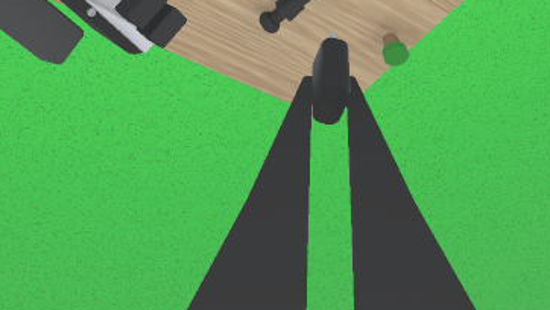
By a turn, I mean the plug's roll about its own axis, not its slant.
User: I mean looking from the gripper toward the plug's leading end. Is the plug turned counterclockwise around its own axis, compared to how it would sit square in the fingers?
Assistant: No
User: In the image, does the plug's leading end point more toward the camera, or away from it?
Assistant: Away
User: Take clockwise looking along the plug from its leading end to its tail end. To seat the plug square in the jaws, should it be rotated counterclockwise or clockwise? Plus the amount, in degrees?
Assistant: 18.8° clockwise
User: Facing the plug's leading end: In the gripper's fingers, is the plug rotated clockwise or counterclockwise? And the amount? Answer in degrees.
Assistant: 18.8° counterclockwise
